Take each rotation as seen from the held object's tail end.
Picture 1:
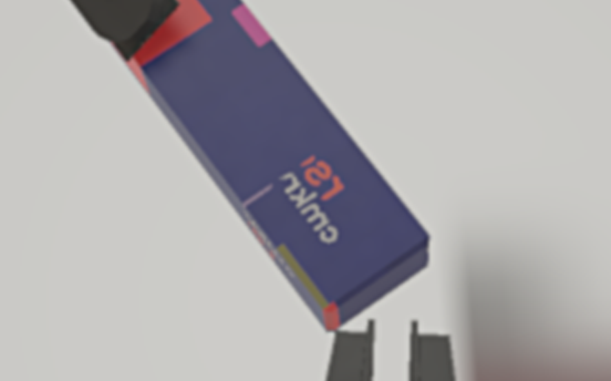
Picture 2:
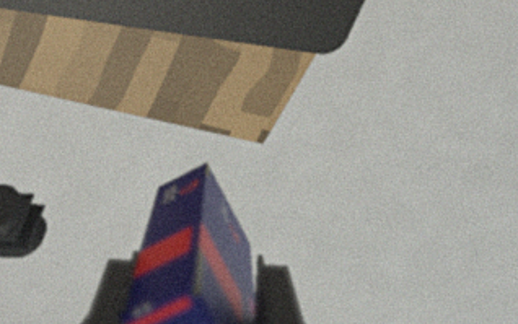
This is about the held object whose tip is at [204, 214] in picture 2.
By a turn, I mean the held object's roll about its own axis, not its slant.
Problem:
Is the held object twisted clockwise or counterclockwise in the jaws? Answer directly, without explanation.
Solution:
counterclockwise
